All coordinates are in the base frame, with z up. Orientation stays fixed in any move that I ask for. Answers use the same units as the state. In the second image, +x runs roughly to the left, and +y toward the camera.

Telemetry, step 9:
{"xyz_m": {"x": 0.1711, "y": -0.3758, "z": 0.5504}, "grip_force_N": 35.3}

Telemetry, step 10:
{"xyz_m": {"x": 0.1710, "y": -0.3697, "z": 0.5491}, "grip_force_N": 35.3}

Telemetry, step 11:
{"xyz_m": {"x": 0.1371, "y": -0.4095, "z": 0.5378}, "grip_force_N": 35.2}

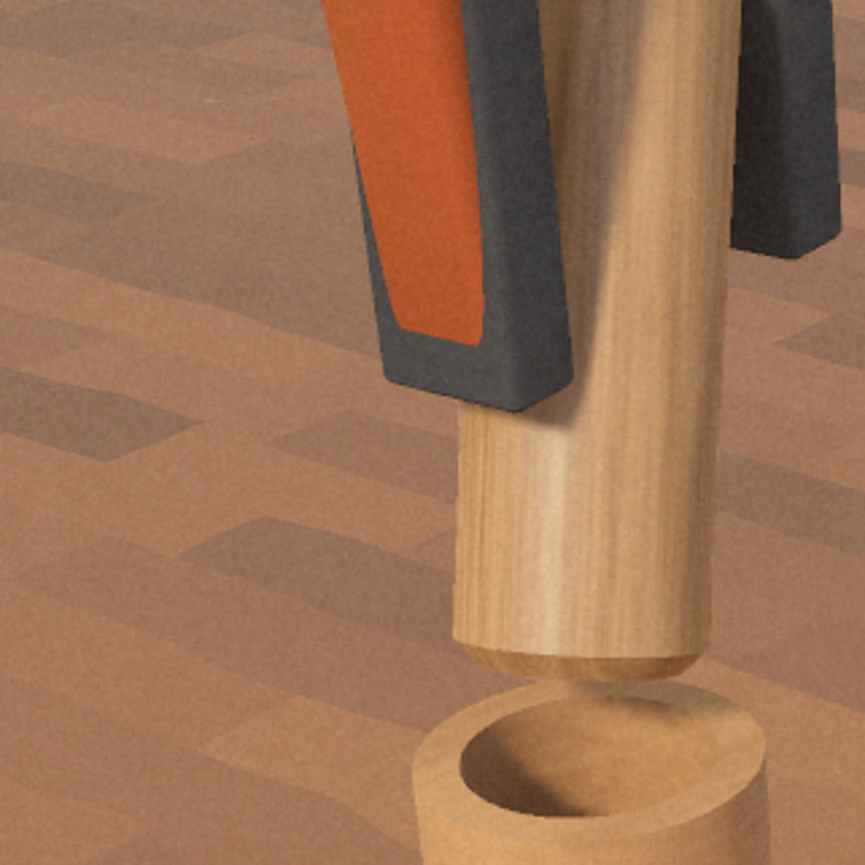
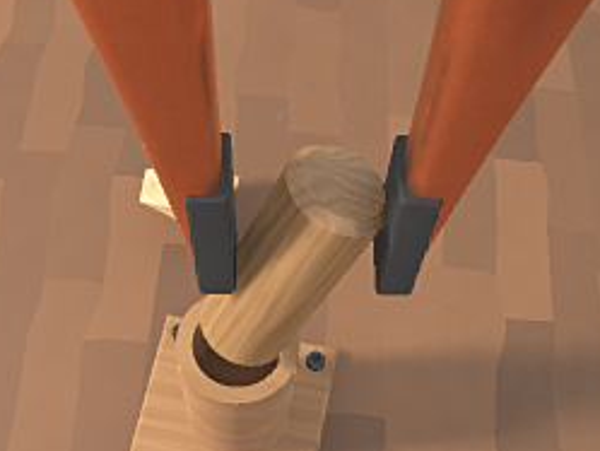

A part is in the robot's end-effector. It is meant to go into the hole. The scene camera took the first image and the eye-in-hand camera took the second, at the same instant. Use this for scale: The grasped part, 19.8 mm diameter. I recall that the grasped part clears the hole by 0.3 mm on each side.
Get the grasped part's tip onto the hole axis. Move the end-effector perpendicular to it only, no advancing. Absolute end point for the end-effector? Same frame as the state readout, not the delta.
{"x": 0.1378, "y": -0.4089, "z": 0.5378}
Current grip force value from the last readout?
35.2 N
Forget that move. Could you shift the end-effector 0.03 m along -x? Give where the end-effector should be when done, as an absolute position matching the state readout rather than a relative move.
{"x": 0.1071, "y": -0.4095, "z": 0.5378}
